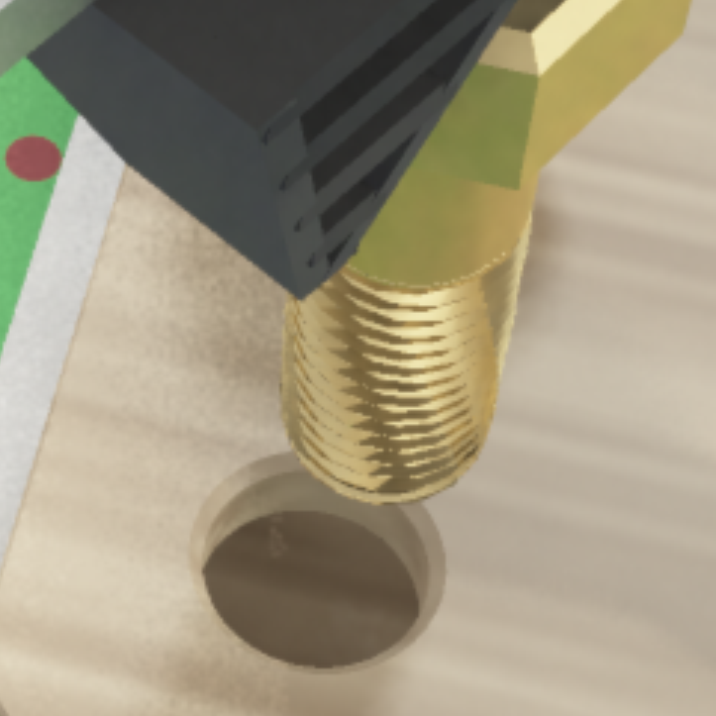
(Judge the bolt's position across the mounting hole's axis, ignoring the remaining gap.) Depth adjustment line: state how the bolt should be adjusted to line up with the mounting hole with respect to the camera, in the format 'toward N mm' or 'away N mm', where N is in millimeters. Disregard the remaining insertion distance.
toward 8 mm

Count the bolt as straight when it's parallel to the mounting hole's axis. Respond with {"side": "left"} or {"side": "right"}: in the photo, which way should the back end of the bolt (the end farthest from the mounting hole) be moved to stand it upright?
{"side": "right"}

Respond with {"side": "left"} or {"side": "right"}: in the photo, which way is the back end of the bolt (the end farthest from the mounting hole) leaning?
{"side": "left"}

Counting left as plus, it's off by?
-3 mm

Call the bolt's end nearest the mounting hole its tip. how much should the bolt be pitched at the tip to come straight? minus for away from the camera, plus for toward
+9°

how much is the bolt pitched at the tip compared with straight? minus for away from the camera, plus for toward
-9°

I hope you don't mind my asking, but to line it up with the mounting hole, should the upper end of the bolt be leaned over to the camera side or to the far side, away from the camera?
Far side
